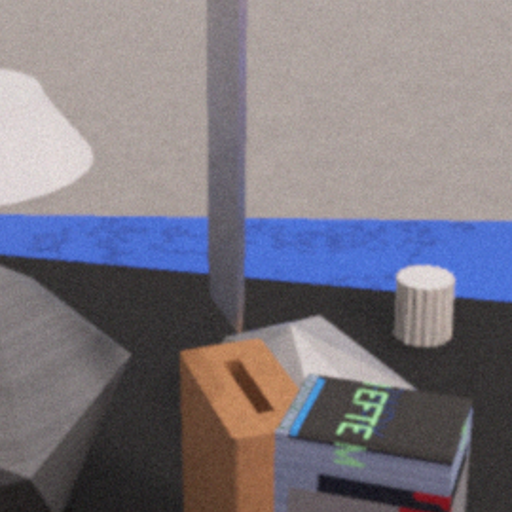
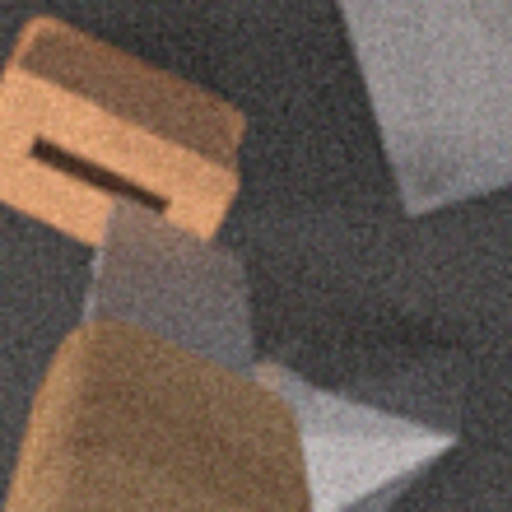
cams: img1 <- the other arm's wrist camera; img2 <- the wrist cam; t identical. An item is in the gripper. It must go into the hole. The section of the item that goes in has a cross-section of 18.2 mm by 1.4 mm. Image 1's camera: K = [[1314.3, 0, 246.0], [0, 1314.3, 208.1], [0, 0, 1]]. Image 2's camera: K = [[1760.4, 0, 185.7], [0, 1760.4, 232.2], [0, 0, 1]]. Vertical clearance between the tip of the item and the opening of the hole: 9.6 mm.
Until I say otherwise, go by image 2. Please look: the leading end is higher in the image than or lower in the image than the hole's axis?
Lower

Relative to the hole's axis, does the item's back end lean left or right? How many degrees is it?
Left, 0.1°

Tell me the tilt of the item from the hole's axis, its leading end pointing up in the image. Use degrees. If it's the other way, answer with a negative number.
+0.7
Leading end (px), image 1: (225, 313)
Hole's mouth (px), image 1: (247, 385)
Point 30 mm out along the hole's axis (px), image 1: (247, 236)
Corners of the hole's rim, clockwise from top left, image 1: (222, 361), (239, 359), (275, 410), (257, 413)
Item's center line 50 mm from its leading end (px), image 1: (226, 57)
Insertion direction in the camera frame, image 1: [0.00, 0.93, 0.38]
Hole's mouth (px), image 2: (99, 178)
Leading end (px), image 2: (176, 226)
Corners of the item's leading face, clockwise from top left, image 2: (117, 194), (236, 252), (233, 257), (115, 199)
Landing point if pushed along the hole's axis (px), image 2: (176, 210)
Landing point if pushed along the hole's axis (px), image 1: (225, 358)

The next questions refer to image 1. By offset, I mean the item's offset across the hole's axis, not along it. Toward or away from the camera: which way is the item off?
Away from the camera
